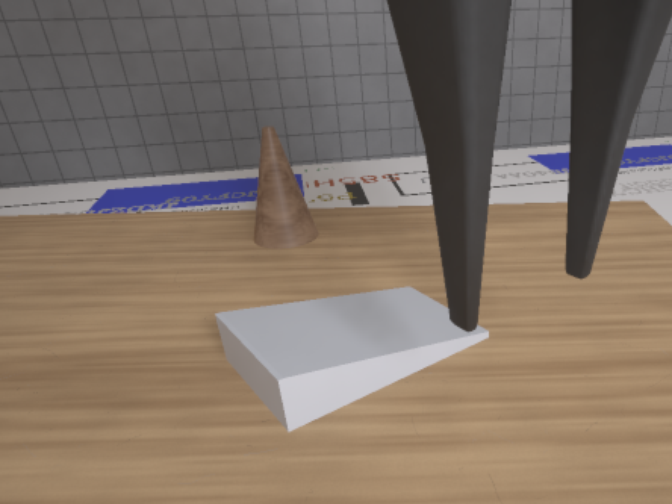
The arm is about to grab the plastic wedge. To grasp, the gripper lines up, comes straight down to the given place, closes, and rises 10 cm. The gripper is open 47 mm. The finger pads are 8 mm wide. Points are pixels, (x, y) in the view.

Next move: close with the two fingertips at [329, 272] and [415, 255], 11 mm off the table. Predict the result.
The fingers miss it, and close on air.
